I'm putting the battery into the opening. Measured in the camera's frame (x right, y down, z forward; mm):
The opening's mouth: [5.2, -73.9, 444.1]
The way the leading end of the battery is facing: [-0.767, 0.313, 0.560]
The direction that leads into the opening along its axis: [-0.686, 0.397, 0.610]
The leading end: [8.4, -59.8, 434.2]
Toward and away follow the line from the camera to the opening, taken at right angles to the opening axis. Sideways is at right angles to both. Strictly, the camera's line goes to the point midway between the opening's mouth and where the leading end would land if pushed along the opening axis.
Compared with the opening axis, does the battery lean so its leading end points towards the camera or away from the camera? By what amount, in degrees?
2° towards
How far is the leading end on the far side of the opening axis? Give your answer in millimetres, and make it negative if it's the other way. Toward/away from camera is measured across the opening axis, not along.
-12.4
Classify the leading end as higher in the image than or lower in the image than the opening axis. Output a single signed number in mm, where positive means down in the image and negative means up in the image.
+12.1
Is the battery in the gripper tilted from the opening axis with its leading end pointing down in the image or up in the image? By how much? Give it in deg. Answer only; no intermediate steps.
7° up
